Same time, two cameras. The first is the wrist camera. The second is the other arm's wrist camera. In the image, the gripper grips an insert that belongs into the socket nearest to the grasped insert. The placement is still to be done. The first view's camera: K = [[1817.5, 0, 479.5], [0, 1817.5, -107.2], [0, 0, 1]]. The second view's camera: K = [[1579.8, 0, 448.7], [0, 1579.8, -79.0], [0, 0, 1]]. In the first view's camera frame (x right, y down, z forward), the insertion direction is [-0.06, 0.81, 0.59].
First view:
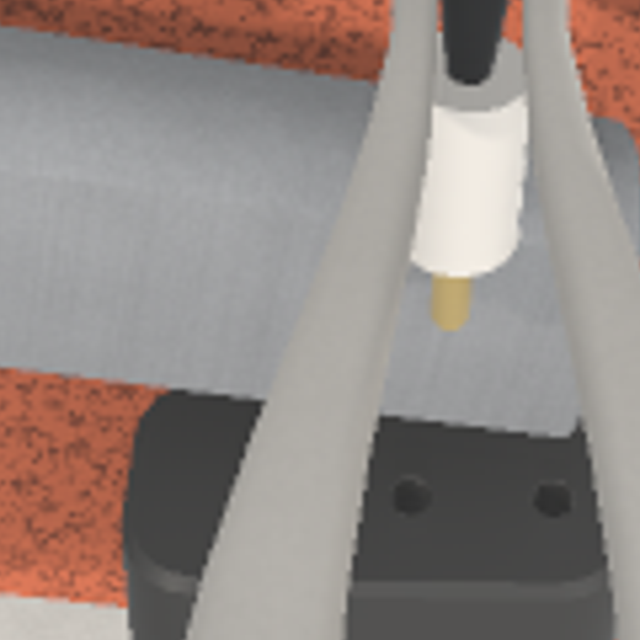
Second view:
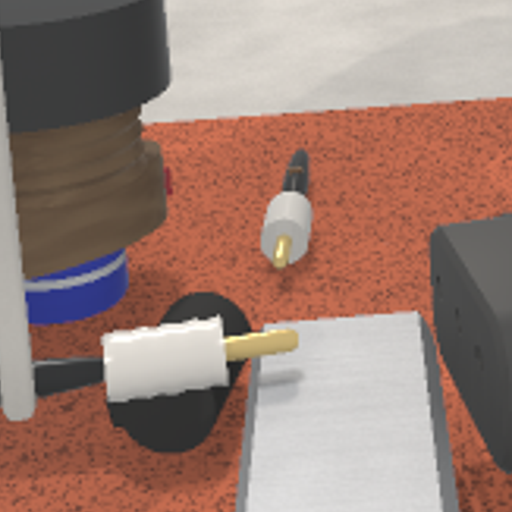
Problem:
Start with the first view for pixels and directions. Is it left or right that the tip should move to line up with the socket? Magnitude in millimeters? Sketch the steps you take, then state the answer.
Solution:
Tip at (449, 321), socket at (410, 495)
Gap along the axis ≈ 27.3 mm
Pushed straight in, it lands at (435, 496)
Its miss has a component of 24.7 px right
Scale that way ≈ 9.63 px/mm
Offset = 24.7 / 9.63 = 2.6 mm
Final answer: Left, 2.6 mm
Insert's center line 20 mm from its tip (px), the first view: (461, 170)
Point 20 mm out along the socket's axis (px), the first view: (418, 370)
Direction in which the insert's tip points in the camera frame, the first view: [-0.06, 0.81, 0.59]
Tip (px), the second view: (297, 338)
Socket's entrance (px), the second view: (458, 321)
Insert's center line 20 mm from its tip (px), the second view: (178, 357)
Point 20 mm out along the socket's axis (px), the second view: (342, 338)
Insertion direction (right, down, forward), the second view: [0.97, -0.10, 0.21]
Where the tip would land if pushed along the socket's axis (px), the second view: (454, 314)
